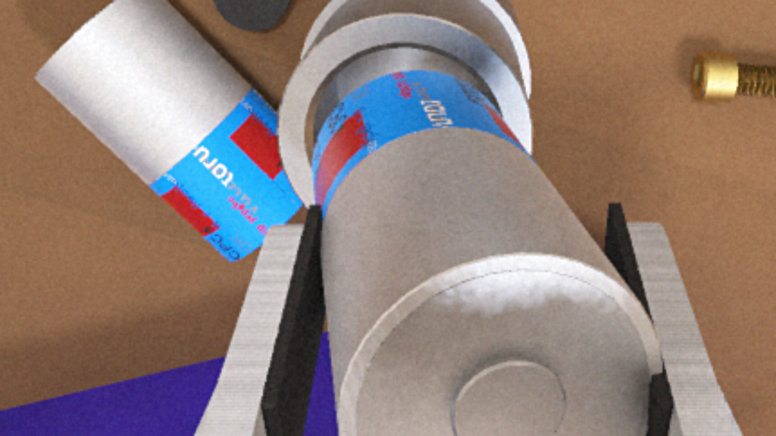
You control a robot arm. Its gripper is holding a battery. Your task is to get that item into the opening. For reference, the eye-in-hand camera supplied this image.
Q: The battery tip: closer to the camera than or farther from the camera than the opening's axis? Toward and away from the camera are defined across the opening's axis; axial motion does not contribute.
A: closer
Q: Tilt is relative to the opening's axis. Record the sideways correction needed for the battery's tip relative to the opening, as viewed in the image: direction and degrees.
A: Right, 12°
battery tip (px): (412, 165)
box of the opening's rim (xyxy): [312, 50, 497, 223]
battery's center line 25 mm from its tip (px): (440, 235)
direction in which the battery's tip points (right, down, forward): [-0.19, -0.31, 0.93]
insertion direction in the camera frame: [0.01, -0.31, 0.95]
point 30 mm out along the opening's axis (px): (392, 214)
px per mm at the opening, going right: 5.6
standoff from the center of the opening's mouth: 13.4 mm
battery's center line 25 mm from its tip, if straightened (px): (403, 236)
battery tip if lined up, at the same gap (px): (399, 169)
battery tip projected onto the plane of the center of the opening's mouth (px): (416, 136)
